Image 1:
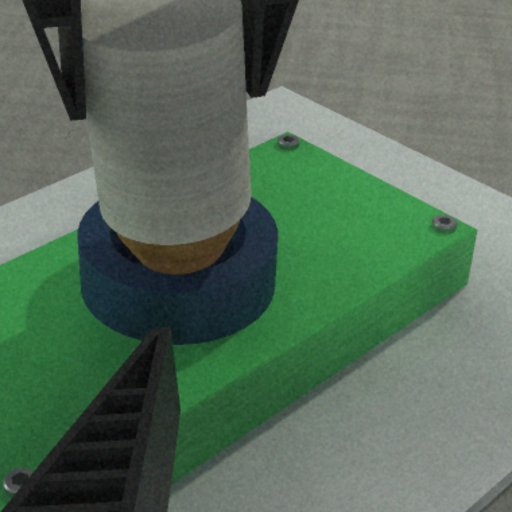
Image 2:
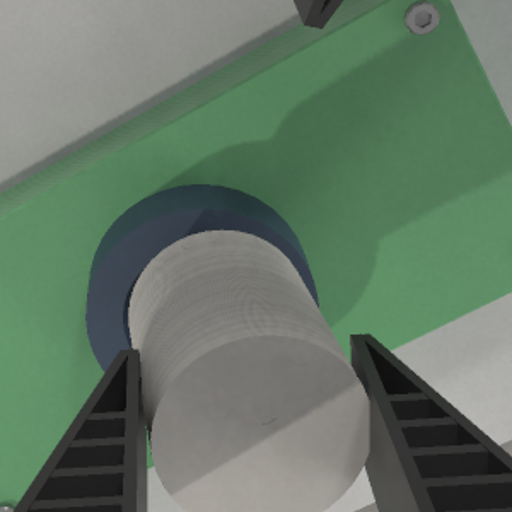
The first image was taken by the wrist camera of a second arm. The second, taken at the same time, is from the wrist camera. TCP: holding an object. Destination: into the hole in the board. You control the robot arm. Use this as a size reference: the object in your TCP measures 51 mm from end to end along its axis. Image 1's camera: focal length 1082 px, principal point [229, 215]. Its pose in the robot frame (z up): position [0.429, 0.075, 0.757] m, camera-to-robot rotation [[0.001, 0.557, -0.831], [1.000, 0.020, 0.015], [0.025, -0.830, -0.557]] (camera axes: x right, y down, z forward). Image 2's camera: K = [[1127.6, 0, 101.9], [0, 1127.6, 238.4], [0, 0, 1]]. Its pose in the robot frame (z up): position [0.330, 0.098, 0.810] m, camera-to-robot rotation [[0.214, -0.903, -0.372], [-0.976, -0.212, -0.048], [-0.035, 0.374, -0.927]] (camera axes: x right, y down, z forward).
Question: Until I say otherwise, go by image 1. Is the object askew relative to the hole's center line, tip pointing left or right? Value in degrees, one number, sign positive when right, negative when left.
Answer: +4.5
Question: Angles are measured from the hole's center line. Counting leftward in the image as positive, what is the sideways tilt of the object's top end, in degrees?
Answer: 4.5°
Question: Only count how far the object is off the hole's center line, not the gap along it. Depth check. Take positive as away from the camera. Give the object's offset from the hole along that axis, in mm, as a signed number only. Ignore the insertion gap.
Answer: -7
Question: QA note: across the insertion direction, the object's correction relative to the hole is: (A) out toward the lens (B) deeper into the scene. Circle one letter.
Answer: B
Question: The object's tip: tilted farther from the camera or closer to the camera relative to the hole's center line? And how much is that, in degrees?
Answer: farther, 2.7°
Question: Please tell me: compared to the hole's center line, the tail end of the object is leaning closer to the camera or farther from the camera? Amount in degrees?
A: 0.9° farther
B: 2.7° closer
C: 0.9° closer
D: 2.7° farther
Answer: B
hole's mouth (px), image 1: [178, 231]
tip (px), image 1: [180, 246]
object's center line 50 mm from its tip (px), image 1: [157, 17]
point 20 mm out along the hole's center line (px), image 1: [177, 146]
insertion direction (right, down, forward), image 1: [-0.02, 0.83, 0.56]
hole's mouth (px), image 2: [201, 318]
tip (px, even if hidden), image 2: [207, 286]
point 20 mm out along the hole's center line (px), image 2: [207, 373]
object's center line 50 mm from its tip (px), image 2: [260, 431]
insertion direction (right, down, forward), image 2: [0.03, -0.37, 0.93]
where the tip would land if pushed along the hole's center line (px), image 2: [207, 284]
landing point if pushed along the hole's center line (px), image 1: [180, 250]
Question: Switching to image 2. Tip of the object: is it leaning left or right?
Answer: Left.
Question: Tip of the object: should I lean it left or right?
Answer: Right.
